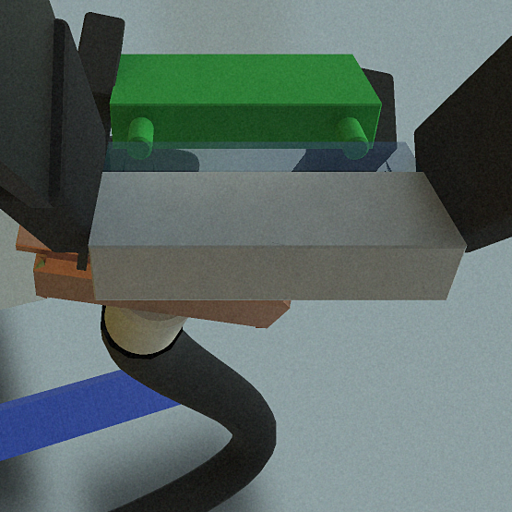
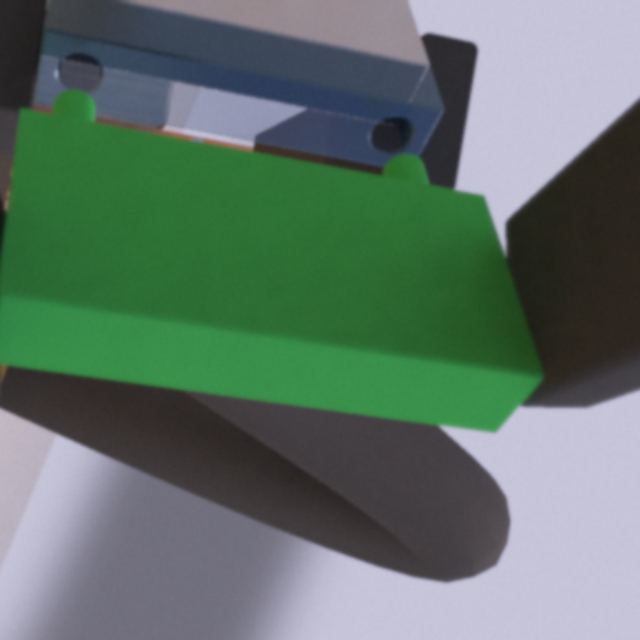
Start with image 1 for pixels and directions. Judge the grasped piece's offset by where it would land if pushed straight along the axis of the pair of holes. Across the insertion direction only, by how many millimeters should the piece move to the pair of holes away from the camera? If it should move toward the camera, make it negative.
-1.0 mm
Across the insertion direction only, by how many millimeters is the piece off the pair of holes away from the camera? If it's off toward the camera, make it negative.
+1.0 mm
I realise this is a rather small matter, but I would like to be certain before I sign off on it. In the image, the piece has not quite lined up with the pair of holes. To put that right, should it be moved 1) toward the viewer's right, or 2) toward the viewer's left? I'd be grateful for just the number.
1
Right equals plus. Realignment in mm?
0.8 mm
